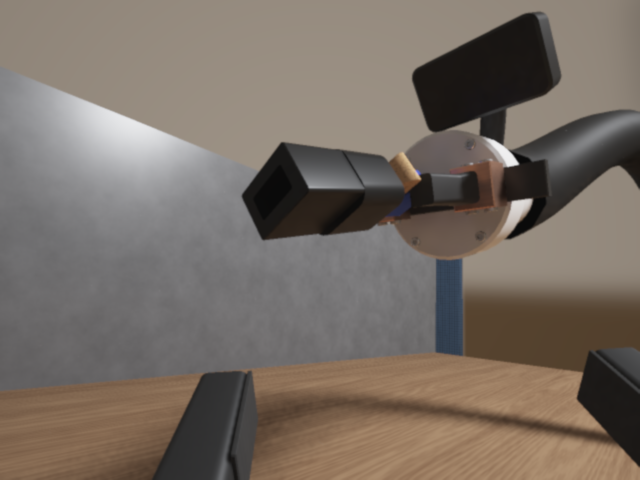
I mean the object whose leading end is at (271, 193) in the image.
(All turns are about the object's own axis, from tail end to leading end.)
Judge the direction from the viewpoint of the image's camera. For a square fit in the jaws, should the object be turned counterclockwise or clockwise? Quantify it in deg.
Clockwise, 28°
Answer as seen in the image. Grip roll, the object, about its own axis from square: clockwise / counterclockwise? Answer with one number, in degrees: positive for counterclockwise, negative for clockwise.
28
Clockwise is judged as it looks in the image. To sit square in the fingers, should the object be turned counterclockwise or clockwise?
Clockwise
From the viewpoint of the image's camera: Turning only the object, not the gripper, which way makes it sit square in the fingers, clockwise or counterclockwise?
Clockwise
